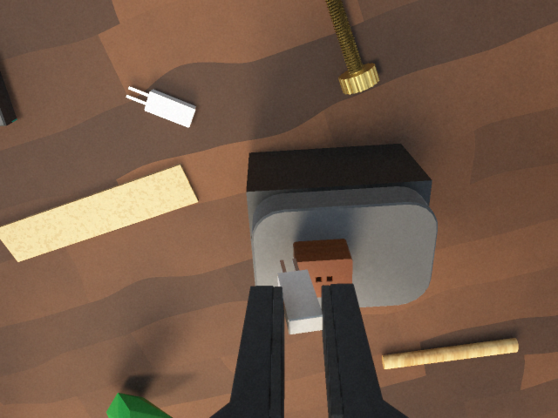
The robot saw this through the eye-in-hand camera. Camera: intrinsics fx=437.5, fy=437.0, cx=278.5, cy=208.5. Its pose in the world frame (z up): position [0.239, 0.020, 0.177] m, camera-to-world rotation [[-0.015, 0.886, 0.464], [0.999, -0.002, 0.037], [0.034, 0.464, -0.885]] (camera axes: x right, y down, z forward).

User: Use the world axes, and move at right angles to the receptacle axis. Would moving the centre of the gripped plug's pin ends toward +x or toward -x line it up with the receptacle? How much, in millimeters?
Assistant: 14.6 mm +x

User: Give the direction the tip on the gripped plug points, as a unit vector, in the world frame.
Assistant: [0.01, -0.11, -0.99]

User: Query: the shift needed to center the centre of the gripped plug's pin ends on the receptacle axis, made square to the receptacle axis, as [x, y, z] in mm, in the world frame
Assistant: [14.6, 12.6, 0.0]

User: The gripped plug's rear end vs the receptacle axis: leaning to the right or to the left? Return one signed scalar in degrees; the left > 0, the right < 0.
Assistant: -6.1

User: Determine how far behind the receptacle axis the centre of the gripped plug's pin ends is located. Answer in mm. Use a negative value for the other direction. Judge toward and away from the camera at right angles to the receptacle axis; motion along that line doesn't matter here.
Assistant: -16.5
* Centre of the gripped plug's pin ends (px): (287, 260)
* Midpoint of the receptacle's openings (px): (324, 279)
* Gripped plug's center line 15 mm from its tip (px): (297, 294)
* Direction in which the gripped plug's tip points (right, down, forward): [-0.14, -0.45, 0.88]
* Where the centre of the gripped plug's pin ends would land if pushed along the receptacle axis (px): (285, 240)
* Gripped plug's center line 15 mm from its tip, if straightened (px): (290, 294)
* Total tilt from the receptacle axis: 6.2 degrees
